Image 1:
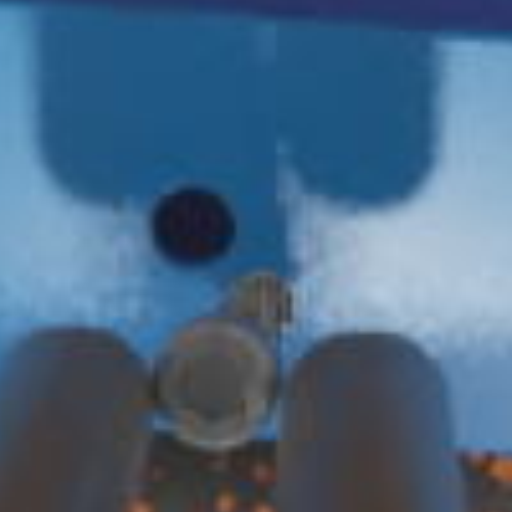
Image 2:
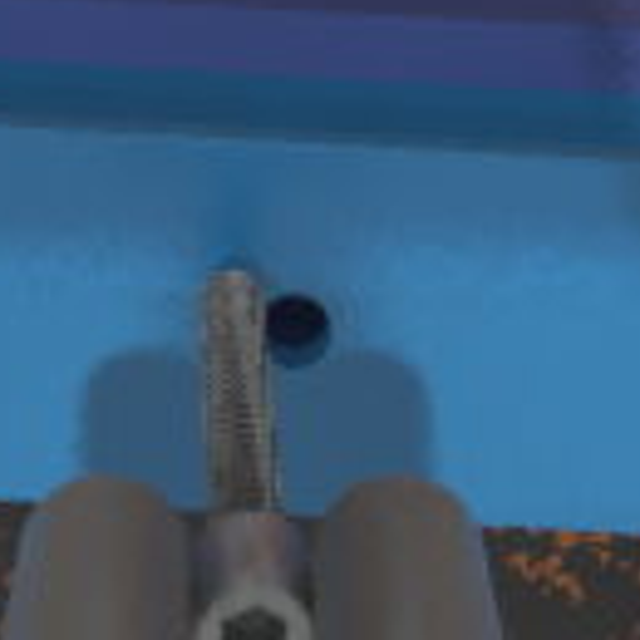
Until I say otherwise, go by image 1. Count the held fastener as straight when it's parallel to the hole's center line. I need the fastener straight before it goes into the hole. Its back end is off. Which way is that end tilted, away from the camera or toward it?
Toward the camera.
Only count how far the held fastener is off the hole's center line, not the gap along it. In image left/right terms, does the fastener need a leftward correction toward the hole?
Yes
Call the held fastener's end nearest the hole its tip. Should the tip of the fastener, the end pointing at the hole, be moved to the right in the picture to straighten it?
No
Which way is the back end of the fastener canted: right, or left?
It's canted left.
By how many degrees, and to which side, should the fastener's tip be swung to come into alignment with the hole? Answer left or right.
5 degrees, left
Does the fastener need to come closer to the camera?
Yes.
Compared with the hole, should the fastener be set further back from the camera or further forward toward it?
Further forward
